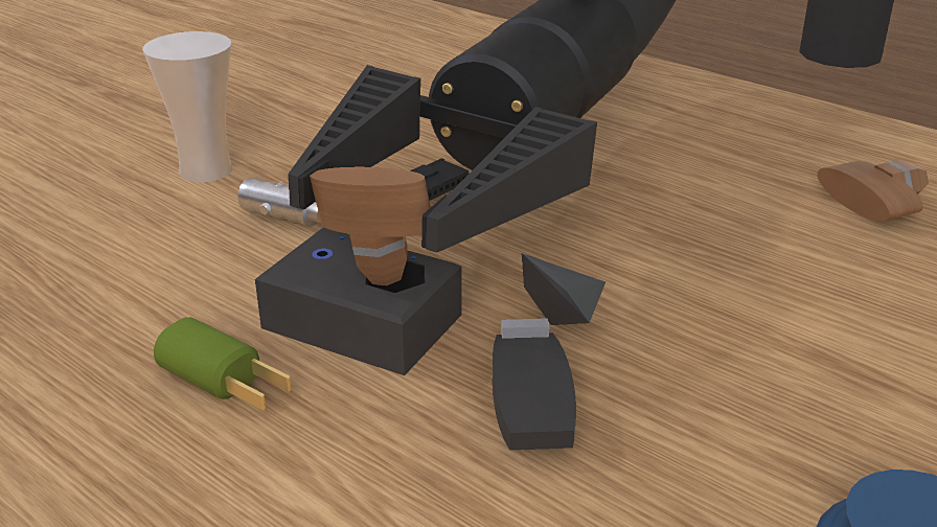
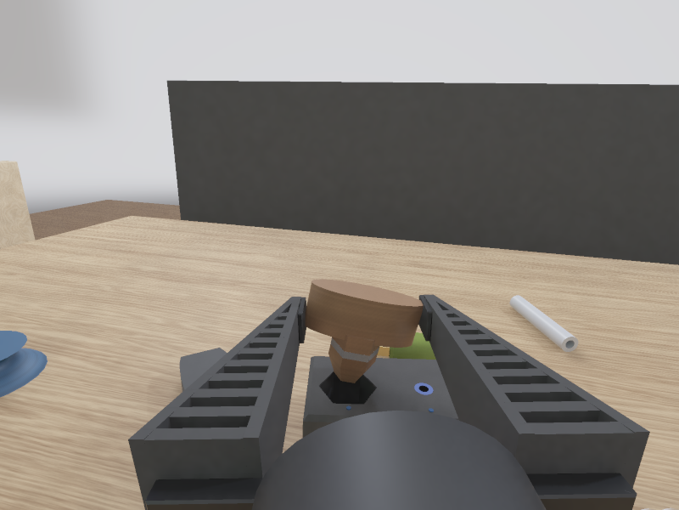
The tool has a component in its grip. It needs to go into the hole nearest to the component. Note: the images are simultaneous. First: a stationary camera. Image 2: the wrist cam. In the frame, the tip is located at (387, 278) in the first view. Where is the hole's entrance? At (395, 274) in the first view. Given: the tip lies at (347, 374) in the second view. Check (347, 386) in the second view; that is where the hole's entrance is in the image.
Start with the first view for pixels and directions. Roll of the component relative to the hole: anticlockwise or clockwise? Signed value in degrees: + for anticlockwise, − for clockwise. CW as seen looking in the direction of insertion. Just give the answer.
0
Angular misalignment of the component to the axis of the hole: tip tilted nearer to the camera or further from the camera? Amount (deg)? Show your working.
Tip at (387, 278)
30 mm back along its center line: (372, 207)
If it were straight, that would be at (383, 209)
The difference has a component of 3.8 px further from the camera
At about 1.27 px/mm, that's 3.8 / 1.27 = 3.0 mm
Its rear end leans asin(3.0 / 30) = 6° that way, so its tip points nearer to the camera
So: nearer, 6°
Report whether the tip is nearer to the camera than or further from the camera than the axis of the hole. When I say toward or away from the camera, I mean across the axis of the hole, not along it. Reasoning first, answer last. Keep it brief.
The first view: tip at (387, 278), hole at (395, 274)
The second view: tip at (347, 374), hole at (347, 386)
Let g be the gap along the axis, d the offset away from the first view's camera, and s the offset to the right in the first view
s ≈ -3.3 mm
In the first view it looks -1.2 mm out along the axis: 0.85 g + 0.53 d = -1.2
In the second view it looks 5.3 mm out along the axis: 0.8 g - 0.49 d - 0.35 s = 5.3
Solving: g = 1.9 mm, d = -5.3 mm
So: nearer
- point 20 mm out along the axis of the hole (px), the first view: (393, 230)
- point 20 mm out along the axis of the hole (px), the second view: (349, 348)
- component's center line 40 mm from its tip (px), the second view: (367, 298)
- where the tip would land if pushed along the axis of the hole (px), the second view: (347, 378)
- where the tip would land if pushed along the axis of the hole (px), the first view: (387, 282)
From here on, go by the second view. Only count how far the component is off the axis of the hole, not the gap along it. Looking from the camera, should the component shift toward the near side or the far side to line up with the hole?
Near side
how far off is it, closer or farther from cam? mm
farther, 6.3 mm
